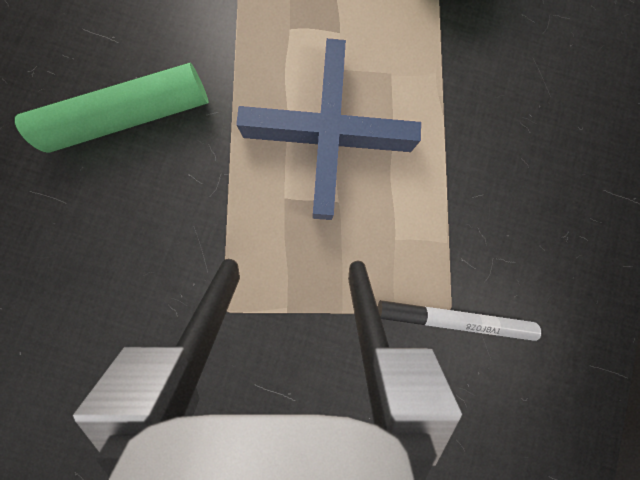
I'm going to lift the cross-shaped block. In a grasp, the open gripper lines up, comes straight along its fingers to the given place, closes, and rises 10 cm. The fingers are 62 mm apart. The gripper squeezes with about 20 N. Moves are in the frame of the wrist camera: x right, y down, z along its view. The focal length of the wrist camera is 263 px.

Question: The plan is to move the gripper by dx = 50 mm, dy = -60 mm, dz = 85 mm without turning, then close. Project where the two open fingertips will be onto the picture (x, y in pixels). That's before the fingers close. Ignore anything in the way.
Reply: [324, 192] and [393, 193]

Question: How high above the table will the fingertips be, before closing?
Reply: 16 mm

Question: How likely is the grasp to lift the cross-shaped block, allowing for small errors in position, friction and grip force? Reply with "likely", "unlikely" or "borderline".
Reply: unlikely

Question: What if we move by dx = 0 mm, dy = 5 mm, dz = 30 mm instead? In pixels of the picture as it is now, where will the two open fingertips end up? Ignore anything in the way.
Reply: [253, 272] and [343, 273]

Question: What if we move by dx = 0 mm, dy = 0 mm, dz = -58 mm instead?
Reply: [190, 287] and [365, 289]

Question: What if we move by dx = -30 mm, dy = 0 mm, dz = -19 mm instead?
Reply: [169, 273] and [293, 275]

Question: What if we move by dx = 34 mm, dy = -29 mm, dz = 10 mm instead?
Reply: [300, 219] and [401, 221]
